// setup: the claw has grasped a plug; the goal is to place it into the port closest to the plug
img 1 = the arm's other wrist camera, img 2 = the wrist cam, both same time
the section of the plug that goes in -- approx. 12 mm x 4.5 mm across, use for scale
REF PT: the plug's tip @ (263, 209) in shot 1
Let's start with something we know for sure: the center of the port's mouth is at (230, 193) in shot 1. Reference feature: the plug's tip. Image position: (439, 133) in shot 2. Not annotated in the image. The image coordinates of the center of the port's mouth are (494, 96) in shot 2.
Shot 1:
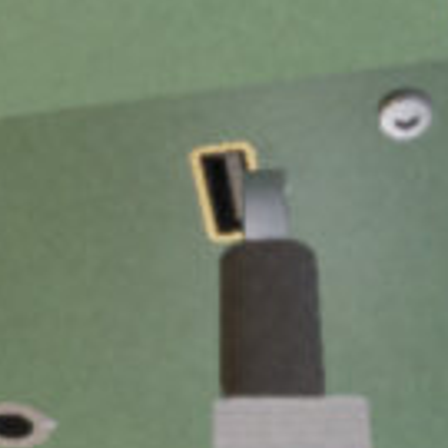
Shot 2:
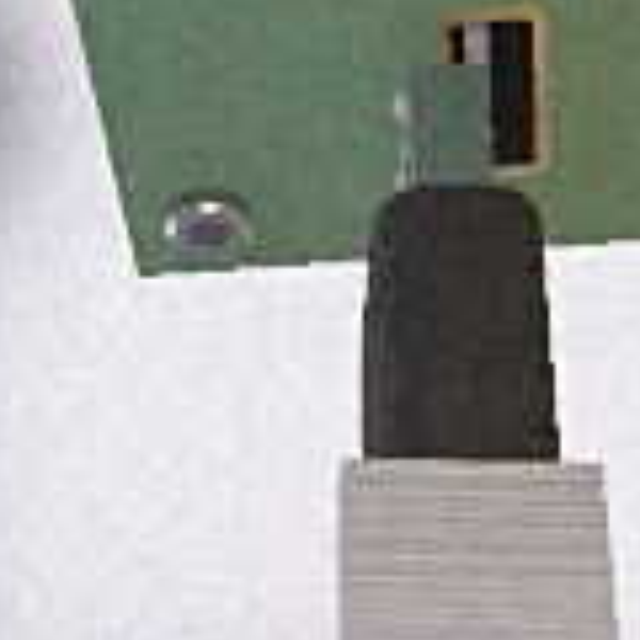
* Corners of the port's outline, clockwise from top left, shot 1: (197, 153), (245, 147), (260, 231), (216, 236)
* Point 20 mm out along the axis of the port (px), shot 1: (233, 343)
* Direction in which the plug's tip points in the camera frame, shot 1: [0.00, -0.83, 0.55]
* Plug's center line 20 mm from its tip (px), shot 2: (452, 398)
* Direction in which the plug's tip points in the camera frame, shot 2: [0.00, -0.83, 0.55]
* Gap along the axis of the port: 2.7 mm
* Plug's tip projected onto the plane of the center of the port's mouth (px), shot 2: (437, 100)
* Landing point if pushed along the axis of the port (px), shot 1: (262, 190)

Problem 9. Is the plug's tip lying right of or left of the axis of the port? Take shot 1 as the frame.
Right

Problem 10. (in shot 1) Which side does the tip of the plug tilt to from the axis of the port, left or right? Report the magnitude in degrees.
0°

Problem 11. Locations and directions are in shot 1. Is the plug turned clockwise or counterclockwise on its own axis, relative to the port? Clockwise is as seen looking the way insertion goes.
Clockwise

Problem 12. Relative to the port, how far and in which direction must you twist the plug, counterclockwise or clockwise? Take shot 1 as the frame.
Twist it 8° counterclockwise.

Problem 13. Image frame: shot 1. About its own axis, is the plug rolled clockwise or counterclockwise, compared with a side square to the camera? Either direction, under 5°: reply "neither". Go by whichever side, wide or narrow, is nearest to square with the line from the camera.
neither
